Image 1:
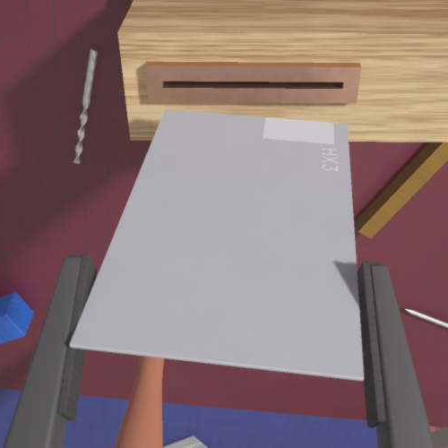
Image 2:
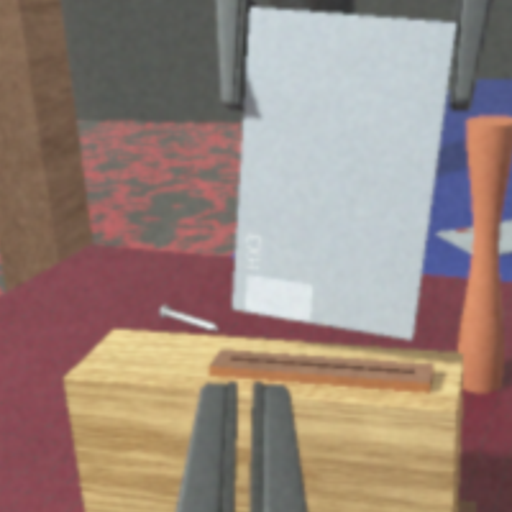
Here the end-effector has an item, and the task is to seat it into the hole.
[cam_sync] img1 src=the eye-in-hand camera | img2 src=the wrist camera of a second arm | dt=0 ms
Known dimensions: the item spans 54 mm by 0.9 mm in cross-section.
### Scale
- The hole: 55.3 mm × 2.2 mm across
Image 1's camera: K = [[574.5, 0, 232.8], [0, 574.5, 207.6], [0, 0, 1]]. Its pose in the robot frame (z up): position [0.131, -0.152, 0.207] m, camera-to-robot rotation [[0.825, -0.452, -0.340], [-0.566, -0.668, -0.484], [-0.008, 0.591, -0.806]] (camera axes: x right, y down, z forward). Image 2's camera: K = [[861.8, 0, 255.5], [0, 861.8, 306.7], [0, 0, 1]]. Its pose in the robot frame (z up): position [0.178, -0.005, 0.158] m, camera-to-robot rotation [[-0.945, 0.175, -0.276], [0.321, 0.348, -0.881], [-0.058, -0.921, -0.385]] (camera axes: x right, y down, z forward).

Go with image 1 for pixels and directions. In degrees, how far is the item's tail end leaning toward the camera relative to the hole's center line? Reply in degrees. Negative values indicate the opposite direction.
-3
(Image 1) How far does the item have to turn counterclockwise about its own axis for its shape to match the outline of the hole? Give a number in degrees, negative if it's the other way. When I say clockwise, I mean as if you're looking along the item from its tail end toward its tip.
1
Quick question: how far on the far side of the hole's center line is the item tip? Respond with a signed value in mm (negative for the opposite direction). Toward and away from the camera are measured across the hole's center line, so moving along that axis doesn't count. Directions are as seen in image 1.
5.4
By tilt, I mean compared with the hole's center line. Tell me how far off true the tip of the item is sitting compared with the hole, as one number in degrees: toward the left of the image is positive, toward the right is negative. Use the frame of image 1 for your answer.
-6°
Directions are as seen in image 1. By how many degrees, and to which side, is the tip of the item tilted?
6° to the right
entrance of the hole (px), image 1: [252, 84]
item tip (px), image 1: [255, 117]
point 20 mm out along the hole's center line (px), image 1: [254, 115]
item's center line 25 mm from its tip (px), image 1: [246, 166]
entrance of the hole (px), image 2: [319, 365]
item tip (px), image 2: [320, 323]
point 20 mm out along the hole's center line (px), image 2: [317, 302]
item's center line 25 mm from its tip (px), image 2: [328, 241]
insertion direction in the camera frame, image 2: [0.06, 0.92, 0.39]
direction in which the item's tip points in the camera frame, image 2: [-0.07, 0.93, 0.35]
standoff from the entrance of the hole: 10.9 mm
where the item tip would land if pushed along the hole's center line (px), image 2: [321, 357]
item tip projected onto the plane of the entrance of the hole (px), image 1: [254, 101]
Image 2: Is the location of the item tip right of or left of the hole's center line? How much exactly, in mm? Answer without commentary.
0.5 mm right
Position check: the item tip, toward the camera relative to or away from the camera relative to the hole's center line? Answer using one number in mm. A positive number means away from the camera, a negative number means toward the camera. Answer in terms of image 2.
5.4
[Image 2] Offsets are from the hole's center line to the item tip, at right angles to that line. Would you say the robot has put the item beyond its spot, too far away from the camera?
Yes
